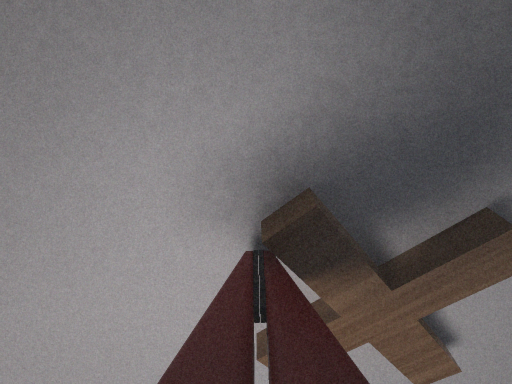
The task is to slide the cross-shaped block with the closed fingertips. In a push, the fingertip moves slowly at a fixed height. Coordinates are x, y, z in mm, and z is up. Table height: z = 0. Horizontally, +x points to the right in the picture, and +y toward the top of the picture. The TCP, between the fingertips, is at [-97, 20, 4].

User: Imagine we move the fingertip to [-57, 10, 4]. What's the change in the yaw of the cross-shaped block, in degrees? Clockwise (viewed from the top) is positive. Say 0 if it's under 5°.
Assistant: 19
